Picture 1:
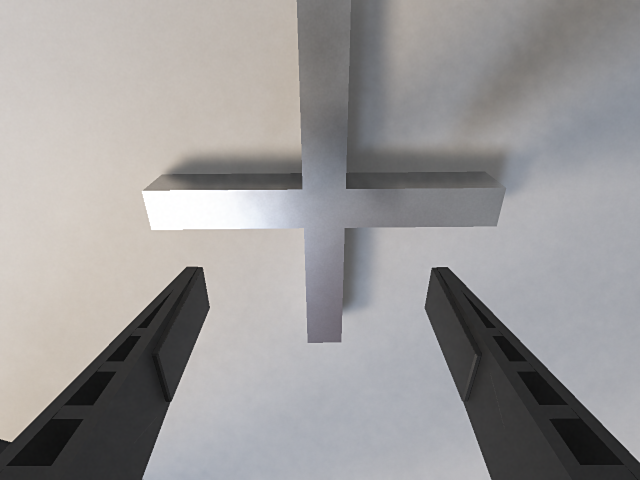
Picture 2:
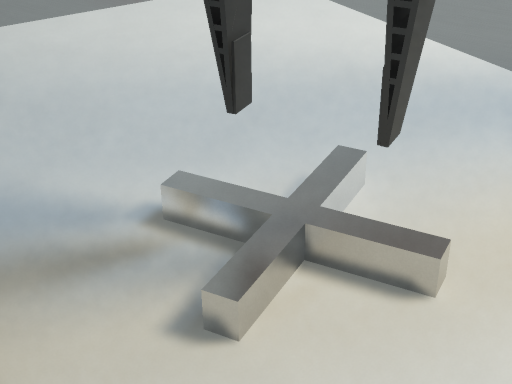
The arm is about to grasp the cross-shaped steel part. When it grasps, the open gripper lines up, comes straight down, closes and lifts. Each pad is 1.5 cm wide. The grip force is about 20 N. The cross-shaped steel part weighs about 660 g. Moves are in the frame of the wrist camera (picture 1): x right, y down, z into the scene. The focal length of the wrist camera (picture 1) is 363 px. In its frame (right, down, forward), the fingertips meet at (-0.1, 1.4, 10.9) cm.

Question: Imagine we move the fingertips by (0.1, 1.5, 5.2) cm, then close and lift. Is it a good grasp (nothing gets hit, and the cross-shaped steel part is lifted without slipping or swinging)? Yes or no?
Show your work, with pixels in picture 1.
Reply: Open fingertips: (245, 307) and (395, 307)
Their height above the table: 2.3 cm
Way in: clear.
Between the pads: nothing. They close 0.3 cm short of it.
Answer: No

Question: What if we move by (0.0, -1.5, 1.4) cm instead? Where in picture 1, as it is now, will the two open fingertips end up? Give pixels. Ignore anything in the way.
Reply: (220, 239) and (415, 239)

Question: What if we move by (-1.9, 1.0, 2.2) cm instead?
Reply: (173, 308) and (356, 309)

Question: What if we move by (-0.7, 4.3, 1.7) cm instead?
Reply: (201, 406) and (391, 406)

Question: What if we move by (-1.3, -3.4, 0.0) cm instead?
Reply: (163, 173) and (384, 173)

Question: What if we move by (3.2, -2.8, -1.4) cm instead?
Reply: (313, 188) and (565, 189)

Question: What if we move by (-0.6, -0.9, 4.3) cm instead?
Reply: (224, 252) and (383, 252)

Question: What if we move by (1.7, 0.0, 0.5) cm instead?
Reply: (265, 285) and (476, 286)
